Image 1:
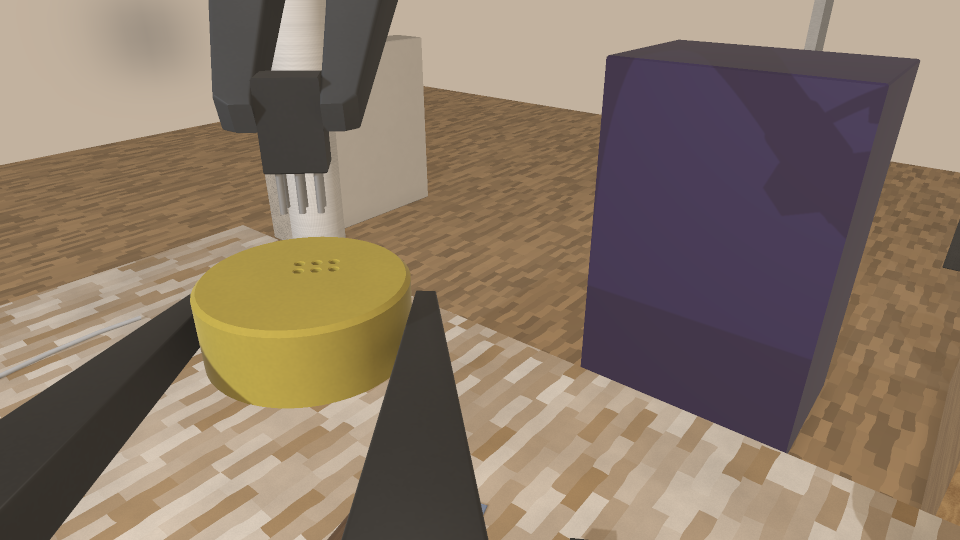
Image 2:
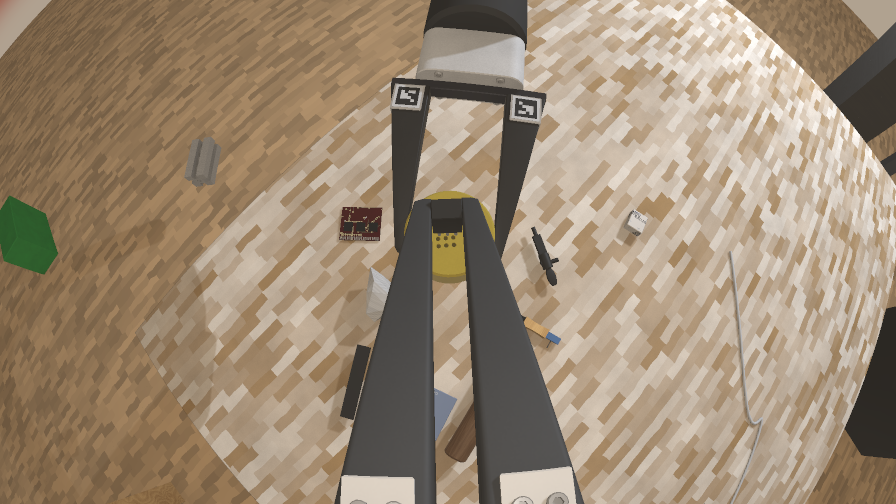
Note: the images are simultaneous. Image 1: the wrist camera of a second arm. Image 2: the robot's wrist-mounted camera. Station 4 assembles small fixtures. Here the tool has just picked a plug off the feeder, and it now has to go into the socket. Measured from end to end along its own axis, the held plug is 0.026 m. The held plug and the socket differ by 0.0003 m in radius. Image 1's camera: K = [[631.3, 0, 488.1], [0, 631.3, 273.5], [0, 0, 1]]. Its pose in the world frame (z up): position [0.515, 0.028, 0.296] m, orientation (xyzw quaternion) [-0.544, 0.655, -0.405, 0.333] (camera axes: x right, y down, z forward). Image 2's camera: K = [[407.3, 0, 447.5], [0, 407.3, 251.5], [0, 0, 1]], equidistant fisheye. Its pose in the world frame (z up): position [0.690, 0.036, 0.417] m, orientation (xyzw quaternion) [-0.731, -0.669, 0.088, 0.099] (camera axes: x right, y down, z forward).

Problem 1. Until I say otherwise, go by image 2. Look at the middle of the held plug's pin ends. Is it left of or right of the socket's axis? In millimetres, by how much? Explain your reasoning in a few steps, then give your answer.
Tip at (447, 230), socket at (445, 241)
Gap along the axis ≈ 12.9 mm
Pushed straight in, it lands at (447, 239)
Its miss has a component of 2.1 px right
Scale that way ≈ 2.19 px/mm
Offset = 2.1 / 2.19 = 1.0 mm
Answer: 1.0 mm right

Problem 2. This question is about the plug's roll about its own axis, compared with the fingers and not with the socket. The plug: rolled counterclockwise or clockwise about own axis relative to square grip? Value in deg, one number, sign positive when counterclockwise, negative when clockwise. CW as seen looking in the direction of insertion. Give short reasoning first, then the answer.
Across its tip, its midline runs from (438, 230) to (456, 230)
Square in the fingers, that would run from (438, 230) to (456, 230)
So it's rolled about 0°
Answer: 0

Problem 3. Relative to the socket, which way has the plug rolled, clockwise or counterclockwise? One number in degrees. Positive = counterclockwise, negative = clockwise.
-3

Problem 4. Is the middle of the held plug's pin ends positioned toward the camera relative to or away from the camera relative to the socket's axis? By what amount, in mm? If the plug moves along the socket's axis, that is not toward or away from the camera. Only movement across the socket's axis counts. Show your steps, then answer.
Image 2: tip at (447, 230), socket at (445, 241)
Image 1: tip at (303, 209), socket at (316, 266)
Let g be the gap along the axis, d the offset away from image 2's camera, and s the offset to the right in image 2
s ≈ 1.0 mm
In image 2 it looks 4.8 mm out along the axis: 0.29 g + 0.96 d - 0.01 s = 4.8
In image 1 it looks 11.3 mm out along the axis: 0.9 g - 0.42 d + 0.06 s = 11.3
Solving: g = 13.0 mm, d = 1.1 mm
Answer: 1.1 mm away
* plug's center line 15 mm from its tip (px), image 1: (294, 133)
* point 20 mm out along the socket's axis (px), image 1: (305, 172)
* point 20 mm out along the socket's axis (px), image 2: (445, 227)
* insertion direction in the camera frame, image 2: [0.01, 0.26, 0.96]
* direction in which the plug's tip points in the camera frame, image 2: [0.01, 0.26, 0.96]
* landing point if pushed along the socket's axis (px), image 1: (311, 268)

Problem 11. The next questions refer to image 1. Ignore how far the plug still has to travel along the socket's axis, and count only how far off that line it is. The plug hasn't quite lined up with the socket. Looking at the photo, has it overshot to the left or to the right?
It has overshot to the left.

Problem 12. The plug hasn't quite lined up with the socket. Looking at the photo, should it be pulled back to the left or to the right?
It should be pulled back to the right.
